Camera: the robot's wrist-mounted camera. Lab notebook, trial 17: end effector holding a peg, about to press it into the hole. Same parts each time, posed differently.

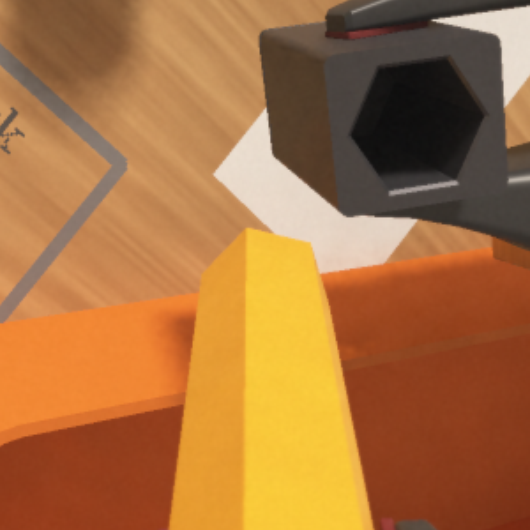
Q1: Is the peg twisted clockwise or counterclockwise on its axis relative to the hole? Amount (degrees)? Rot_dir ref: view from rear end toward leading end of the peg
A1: 20° clockwise
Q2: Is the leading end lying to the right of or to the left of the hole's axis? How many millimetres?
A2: 24.1 mm left

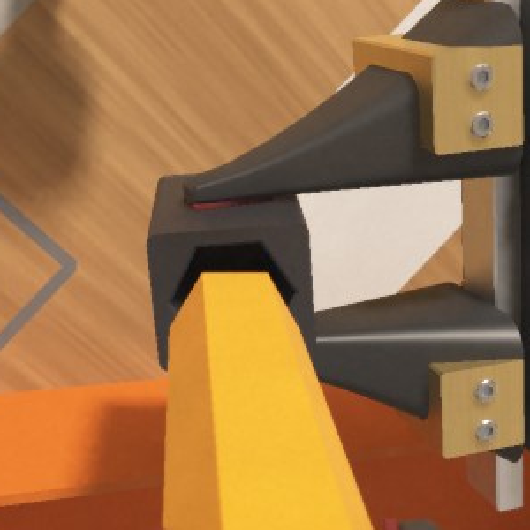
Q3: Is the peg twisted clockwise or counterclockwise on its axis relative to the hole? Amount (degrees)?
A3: 5° clockwise
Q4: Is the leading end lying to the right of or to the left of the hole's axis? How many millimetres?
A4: 0.1 mm left

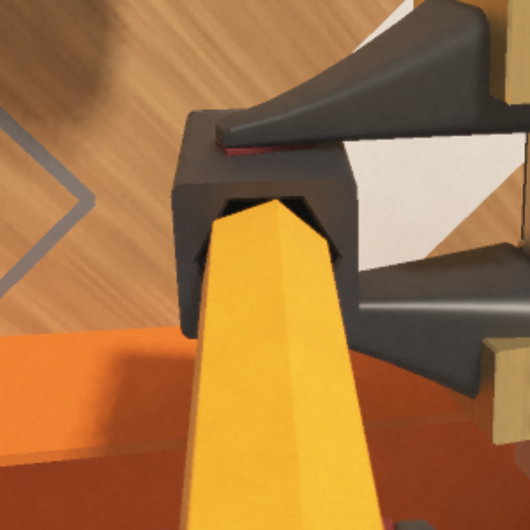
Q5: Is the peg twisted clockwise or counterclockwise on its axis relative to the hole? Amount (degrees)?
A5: 17° counterclockwise
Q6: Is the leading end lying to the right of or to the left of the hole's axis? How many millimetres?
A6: 0.5 mm left

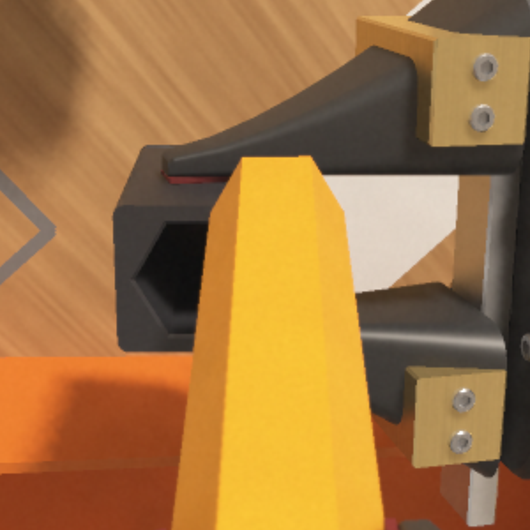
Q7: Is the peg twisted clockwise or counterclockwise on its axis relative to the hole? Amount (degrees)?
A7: 1° counterclockwise
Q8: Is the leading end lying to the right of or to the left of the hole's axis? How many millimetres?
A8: 12.0 mm right

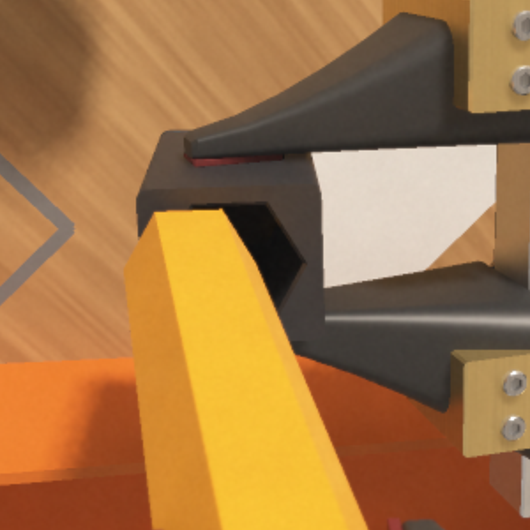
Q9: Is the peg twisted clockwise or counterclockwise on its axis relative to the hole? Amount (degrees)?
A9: 2° clockwise
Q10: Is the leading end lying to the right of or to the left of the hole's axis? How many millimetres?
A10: 6.2 mm left

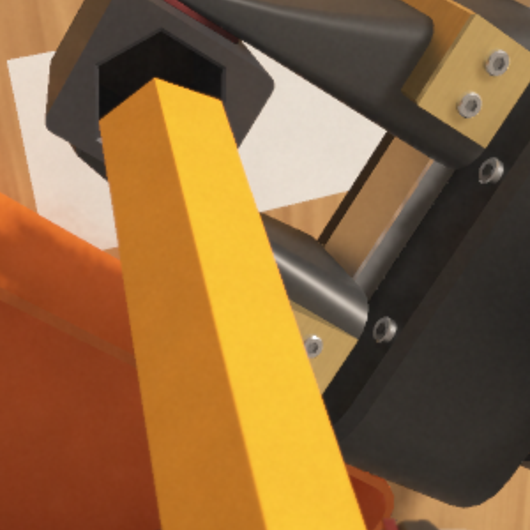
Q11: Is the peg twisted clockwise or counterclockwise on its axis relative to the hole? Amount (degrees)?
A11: 10° counterclockwise
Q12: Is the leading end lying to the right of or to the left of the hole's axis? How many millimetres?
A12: 0.5 mm left

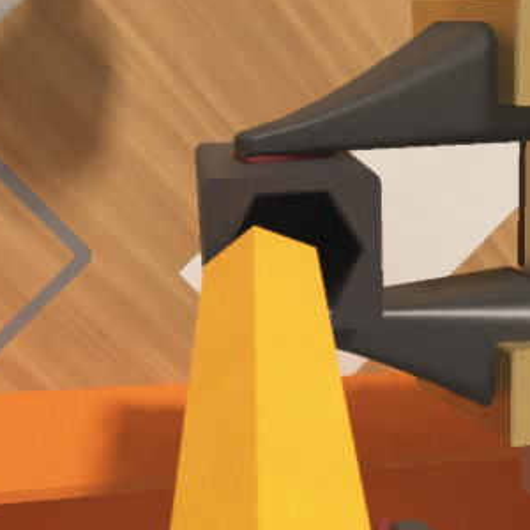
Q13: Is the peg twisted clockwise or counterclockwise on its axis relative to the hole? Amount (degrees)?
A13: 23° clockwise
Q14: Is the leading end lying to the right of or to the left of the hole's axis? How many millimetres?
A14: 4.8 mm left

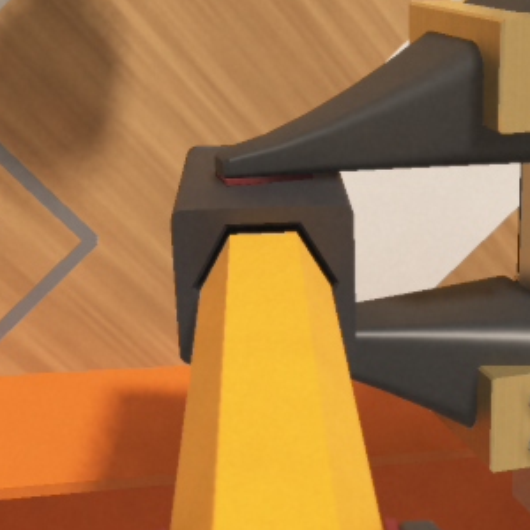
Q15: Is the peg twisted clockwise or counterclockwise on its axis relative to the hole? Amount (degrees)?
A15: 0°
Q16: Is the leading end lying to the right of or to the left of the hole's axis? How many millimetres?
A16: 0.0 mm
